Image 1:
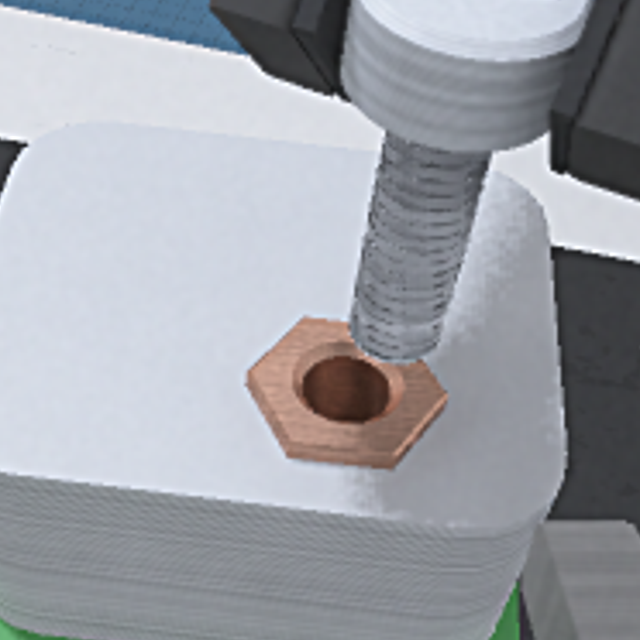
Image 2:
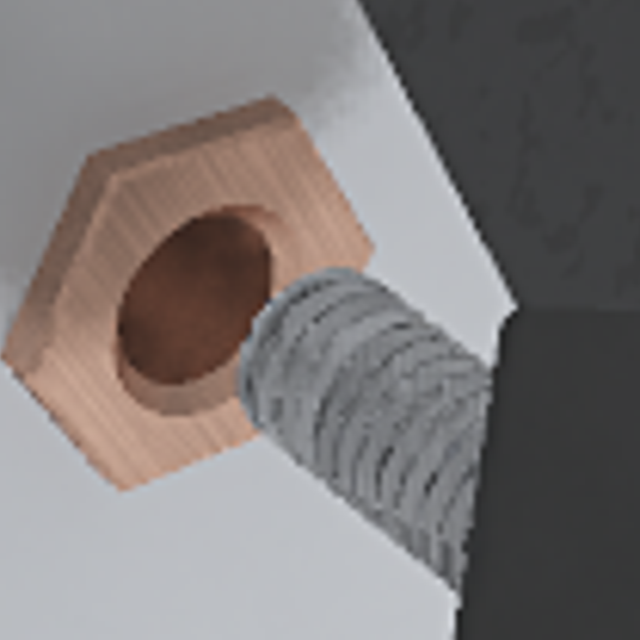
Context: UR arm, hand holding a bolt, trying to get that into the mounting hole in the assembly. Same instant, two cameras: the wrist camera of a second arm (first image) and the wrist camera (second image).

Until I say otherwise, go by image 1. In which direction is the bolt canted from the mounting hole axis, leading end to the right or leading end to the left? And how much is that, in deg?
0.7 degrees left
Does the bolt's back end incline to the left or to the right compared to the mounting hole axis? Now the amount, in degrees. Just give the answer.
0.7 degrees right
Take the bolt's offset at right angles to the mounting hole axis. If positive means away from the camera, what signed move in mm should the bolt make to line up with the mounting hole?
+1 mm
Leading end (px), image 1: (393, 332)
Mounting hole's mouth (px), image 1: (347, 381)
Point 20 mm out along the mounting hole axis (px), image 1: (372, 247)
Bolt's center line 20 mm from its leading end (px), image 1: (429, 180)
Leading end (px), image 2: (309, 349)
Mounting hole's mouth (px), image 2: (211, 312)
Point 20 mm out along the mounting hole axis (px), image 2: (450, 506)
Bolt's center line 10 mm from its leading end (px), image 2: (434, 447)
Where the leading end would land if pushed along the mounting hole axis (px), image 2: (196, 258)
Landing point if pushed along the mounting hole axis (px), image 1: (380, 392)
